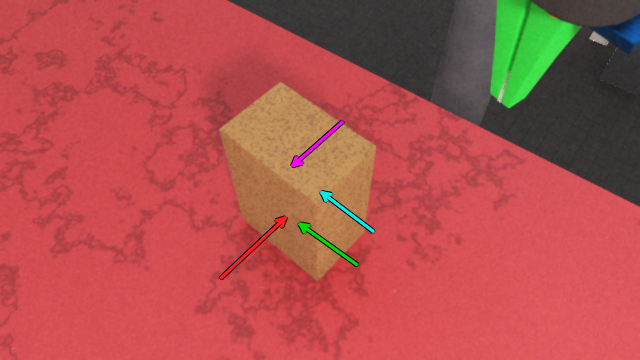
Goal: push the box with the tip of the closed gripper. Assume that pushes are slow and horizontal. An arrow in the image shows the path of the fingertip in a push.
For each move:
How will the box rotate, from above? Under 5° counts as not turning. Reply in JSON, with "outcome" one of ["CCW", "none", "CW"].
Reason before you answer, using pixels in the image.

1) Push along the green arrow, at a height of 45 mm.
Center of mass: (300, 187)
Path: (356, 264) to (300, 224)
Looking along the push, its line passes 19 mm left of the center of mass.
Pushing on the left turns it clockwise.
Answer: {"outcome": "CW"}
